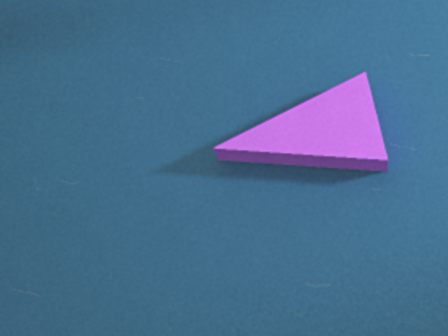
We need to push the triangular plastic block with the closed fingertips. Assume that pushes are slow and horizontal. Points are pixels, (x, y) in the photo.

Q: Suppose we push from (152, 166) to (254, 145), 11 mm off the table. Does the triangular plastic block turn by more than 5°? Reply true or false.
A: false

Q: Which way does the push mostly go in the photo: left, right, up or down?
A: right
